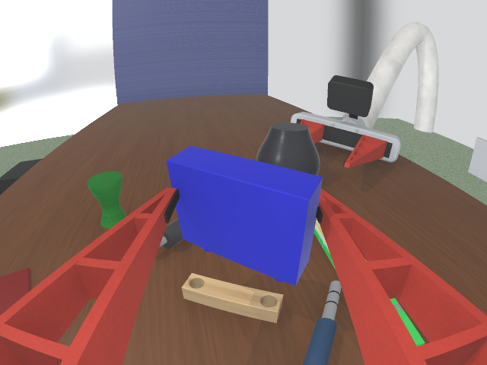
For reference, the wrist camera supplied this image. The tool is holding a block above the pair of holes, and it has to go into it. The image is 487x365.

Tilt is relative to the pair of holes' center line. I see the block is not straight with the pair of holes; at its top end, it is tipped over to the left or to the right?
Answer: It is tipped to the left.
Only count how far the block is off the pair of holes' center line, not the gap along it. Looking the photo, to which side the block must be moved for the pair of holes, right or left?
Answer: Left
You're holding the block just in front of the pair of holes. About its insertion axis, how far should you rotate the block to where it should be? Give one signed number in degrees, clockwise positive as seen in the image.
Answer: -12°
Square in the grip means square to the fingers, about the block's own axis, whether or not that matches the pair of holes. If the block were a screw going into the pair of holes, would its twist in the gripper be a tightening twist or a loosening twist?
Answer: It would be a tightening twist of 30 degrees.
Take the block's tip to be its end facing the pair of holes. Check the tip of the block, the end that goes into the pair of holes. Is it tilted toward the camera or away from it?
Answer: Away from it
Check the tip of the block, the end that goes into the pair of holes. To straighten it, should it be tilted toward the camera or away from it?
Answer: Toward the camera
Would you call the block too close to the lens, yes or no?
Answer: No
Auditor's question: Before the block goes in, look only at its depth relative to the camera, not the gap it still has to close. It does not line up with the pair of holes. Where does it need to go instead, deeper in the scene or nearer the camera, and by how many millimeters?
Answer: Nearer the camera, 2.6 mm
